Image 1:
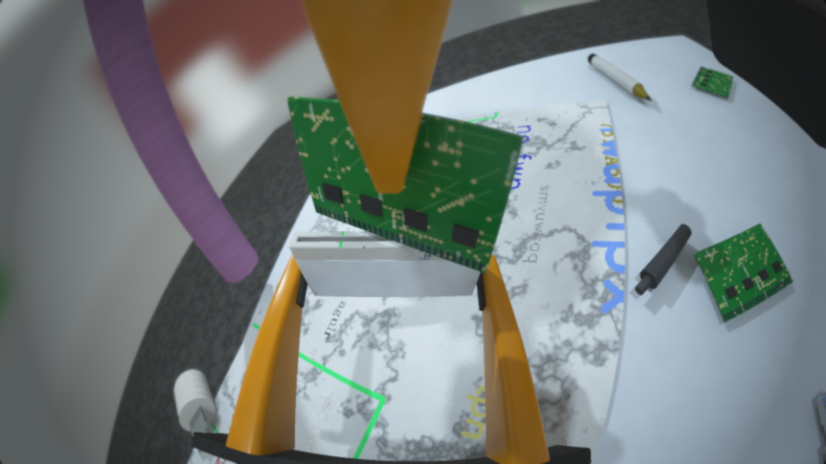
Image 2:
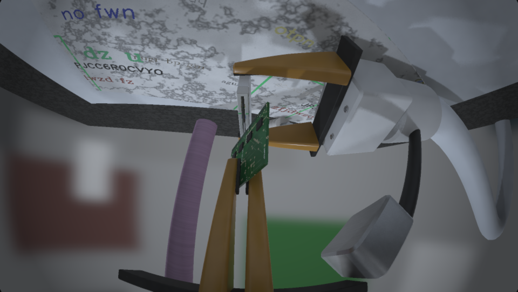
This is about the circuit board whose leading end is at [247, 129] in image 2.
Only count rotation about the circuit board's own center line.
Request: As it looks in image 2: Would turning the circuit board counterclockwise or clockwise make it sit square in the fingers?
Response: Counterclockwise

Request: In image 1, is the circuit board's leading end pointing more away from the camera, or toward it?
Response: Away
